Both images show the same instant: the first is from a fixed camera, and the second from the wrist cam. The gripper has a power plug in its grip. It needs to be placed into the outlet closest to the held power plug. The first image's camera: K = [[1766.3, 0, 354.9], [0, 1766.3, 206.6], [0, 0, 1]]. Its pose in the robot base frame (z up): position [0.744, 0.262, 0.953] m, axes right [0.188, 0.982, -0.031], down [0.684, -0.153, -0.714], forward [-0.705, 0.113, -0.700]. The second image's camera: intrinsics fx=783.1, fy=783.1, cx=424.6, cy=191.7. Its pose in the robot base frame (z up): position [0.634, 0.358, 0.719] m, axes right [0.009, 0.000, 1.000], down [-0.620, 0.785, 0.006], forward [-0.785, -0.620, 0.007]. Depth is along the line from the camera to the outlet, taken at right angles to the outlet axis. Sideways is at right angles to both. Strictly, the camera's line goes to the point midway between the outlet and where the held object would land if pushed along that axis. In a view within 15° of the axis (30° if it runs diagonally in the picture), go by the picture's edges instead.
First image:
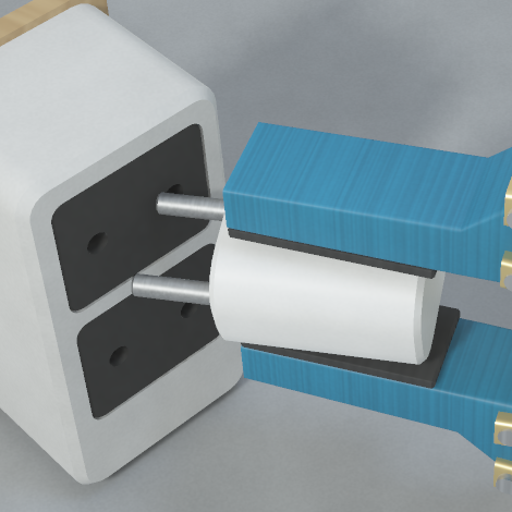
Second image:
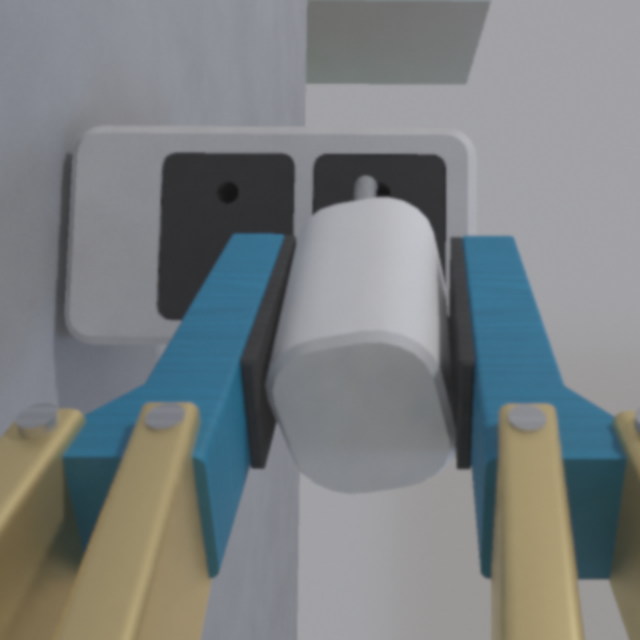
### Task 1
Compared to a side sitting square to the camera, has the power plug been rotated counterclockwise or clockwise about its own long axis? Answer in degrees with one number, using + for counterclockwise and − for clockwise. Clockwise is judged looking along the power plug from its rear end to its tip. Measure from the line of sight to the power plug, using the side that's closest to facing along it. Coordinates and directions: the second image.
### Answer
+16
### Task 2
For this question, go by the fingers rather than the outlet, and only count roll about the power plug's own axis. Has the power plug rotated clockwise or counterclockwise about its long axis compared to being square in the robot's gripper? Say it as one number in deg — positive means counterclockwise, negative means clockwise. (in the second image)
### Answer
+12
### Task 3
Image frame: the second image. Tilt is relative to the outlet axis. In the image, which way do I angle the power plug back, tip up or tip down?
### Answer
Tip down
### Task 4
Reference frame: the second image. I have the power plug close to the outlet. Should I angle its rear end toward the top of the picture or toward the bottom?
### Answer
Top
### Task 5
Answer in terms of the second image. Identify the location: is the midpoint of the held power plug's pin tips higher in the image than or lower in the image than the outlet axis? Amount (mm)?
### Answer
2.6 mm higher
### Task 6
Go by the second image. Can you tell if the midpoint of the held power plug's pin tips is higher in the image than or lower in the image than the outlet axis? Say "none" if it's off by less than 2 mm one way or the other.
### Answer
Higher
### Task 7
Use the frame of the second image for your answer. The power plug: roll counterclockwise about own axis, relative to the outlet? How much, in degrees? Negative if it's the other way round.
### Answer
+12
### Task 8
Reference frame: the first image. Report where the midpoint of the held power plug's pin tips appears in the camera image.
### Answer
(146, 243)
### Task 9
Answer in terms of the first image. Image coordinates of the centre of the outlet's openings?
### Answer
(136, 218)
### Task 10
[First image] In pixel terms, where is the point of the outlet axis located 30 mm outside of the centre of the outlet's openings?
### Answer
(235, 298)
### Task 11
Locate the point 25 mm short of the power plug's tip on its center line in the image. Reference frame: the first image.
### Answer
(271, 257)
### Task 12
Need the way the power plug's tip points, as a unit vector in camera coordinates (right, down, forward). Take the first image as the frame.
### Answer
[-0.98, -0.11, 0.18]
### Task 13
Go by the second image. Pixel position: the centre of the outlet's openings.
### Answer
(378, 236)
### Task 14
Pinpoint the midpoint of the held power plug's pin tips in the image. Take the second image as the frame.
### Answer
(376, 222)
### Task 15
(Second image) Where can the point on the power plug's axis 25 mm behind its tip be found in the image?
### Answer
(371, 293)
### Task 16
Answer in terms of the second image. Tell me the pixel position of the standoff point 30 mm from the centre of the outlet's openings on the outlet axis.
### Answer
(370, 229)
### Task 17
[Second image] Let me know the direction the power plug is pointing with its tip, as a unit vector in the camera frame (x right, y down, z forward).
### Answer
[-0.02, -0.49, 0.87]
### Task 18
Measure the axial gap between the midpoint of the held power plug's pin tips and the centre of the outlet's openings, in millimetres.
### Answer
6.5
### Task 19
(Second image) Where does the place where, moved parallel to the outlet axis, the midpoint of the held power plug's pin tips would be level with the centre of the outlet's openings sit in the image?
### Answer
(377, 224)
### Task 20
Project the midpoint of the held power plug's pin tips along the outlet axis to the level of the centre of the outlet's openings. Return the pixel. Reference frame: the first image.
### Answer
(125, 226)
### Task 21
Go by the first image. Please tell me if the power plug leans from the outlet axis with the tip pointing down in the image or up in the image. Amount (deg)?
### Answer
31° down
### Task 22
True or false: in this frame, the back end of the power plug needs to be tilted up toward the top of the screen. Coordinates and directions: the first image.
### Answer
False
